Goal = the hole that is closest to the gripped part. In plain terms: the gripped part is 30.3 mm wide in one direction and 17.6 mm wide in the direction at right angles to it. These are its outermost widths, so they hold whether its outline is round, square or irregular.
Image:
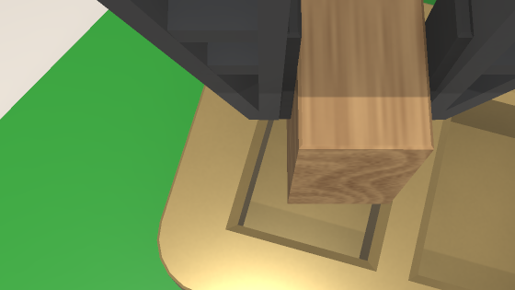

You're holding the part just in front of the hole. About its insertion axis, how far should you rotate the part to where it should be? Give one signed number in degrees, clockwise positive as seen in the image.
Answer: +15.6°
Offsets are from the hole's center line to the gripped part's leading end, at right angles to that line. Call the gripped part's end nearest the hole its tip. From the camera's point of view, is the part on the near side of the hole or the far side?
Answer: The far side.
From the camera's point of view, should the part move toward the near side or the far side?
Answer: Toward the near side.
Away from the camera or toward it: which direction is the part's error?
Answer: Away from the camera.
